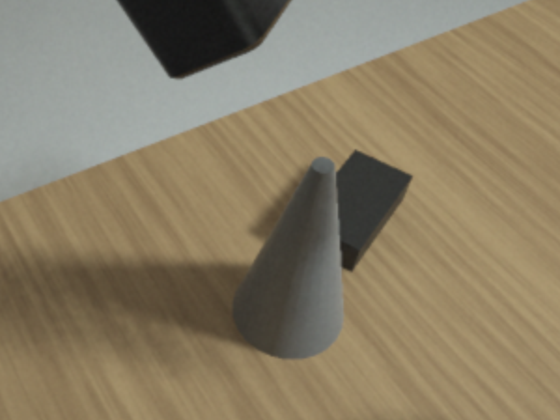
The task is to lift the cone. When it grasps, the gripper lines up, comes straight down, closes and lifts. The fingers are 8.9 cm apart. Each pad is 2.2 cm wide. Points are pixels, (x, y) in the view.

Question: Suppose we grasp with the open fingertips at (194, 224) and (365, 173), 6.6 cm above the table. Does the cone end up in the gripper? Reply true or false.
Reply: false
